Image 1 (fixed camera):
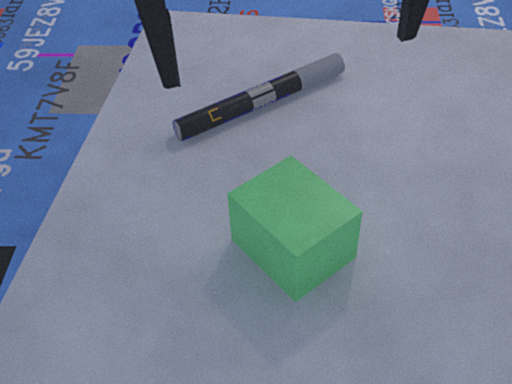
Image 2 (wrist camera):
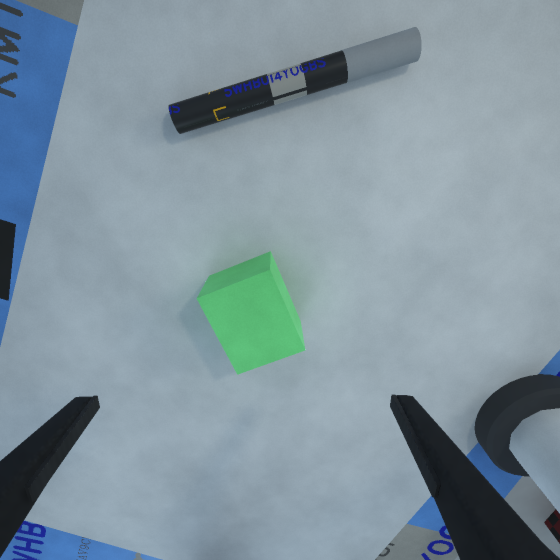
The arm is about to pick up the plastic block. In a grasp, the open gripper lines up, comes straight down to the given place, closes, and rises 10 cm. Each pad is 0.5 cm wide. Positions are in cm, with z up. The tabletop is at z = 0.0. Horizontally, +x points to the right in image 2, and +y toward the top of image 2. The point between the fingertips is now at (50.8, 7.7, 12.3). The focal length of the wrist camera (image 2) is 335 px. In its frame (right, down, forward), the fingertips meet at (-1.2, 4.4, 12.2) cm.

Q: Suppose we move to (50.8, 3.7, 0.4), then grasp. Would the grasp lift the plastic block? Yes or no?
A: No
